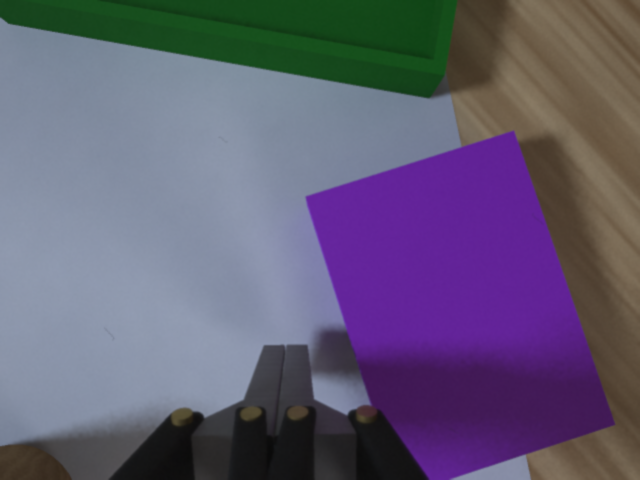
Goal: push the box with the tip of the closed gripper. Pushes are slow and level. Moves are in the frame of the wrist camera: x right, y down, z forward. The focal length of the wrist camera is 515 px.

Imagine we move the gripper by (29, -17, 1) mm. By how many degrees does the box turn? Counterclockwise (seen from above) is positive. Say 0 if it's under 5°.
-12

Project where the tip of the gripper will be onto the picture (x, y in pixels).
(382, 309)

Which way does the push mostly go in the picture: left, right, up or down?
right

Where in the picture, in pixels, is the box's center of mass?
(449, 306)

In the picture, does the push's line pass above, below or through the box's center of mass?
Above it
